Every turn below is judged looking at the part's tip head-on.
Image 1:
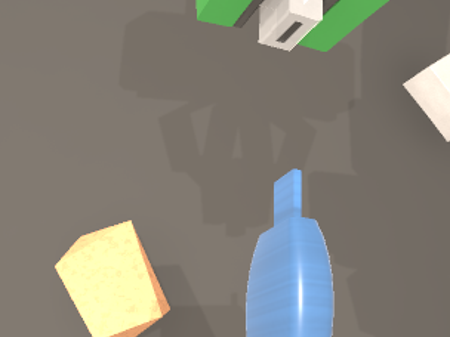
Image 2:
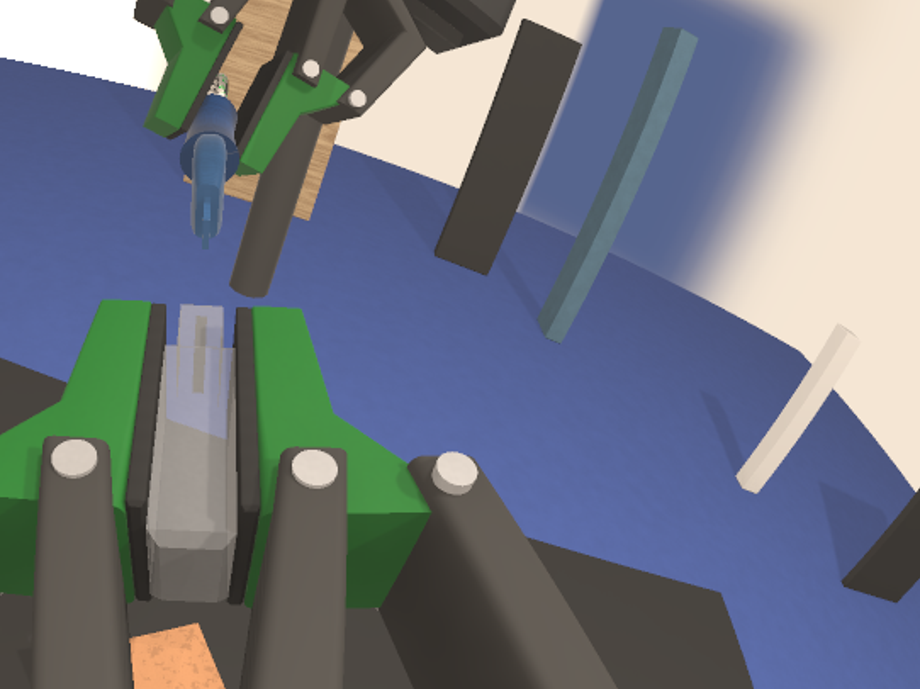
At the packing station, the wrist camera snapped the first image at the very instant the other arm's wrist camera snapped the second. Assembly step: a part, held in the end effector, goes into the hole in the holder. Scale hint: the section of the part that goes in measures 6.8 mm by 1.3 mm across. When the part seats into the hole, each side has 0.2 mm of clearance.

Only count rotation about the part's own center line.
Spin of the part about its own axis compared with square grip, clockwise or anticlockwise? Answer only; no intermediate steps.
Anticlockwise
